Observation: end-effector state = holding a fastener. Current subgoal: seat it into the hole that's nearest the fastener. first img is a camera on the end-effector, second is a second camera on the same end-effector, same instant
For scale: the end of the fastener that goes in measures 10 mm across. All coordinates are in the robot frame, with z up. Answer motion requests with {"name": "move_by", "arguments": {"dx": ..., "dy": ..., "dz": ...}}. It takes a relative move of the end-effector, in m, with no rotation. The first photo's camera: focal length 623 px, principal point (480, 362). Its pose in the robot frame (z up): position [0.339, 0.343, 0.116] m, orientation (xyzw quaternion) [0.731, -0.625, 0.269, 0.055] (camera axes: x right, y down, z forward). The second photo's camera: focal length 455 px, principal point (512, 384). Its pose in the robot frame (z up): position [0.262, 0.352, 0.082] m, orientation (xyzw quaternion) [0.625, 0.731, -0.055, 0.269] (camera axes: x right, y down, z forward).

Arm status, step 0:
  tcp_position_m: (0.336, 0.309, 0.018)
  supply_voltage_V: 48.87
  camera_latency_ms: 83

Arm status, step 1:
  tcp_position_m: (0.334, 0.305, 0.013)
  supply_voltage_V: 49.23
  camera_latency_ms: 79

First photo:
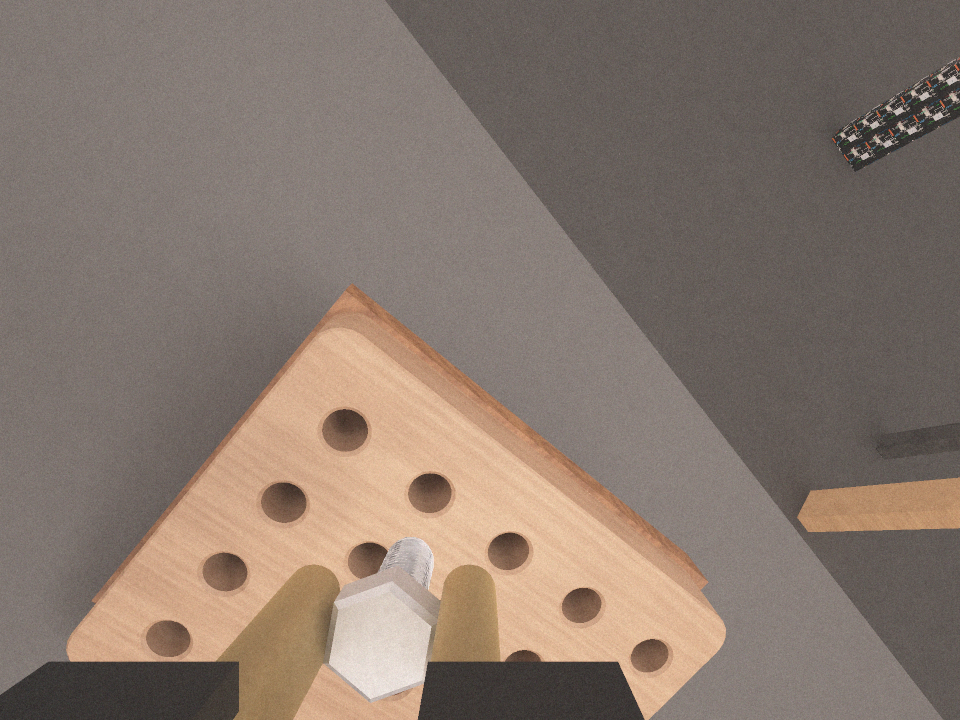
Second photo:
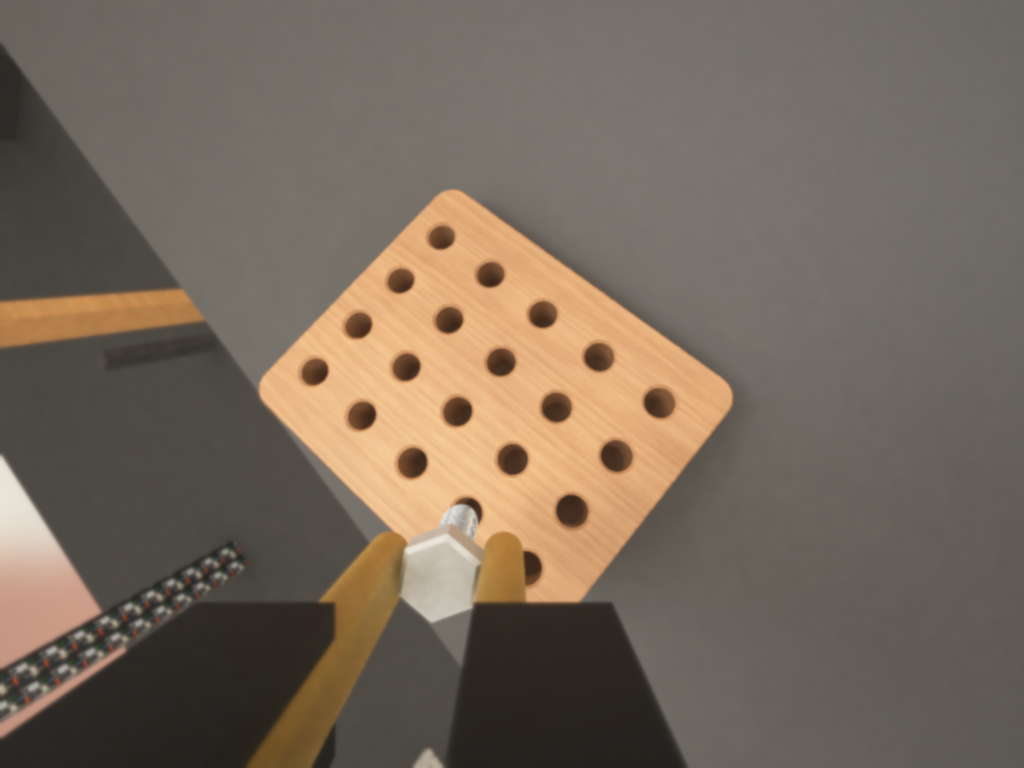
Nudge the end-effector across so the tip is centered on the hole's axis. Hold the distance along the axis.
{"name": "move_by", "arguments": {"dx": 0.000, "dy": -0.004, "dz": 0.001}}
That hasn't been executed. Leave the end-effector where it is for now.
{"name": "move_by", "arguments": {"dx": 0.000, "dy": 0.000, "dz": 0.000}}
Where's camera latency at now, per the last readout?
79 ms
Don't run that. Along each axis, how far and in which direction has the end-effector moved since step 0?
(-0.002, -0.004, -0.005)
